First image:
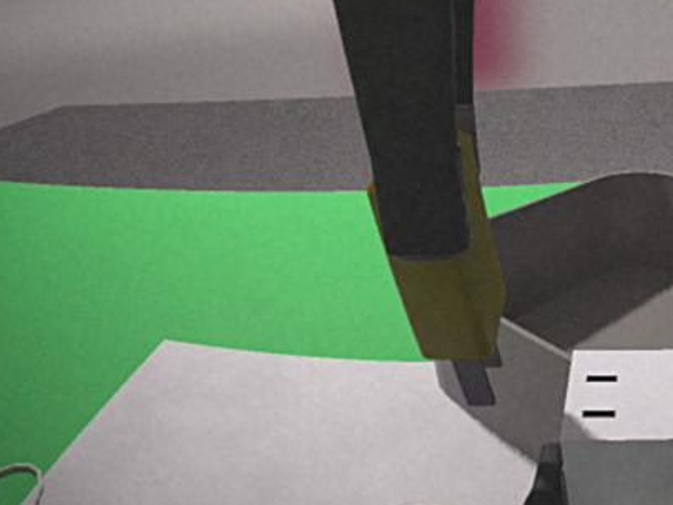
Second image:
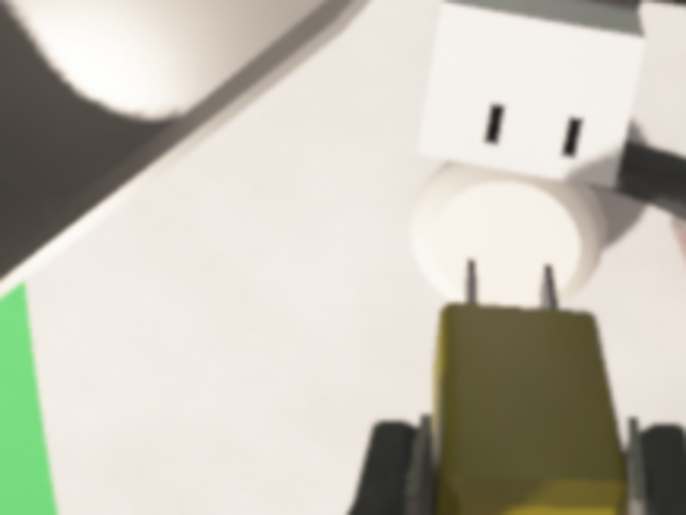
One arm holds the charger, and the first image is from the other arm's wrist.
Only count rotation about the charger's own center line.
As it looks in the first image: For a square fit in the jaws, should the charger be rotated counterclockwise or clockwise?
Counterclockwise
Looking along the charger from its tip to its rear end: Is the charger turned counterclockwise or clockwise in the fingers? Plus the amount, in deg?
Counterclockwise, 8 deg
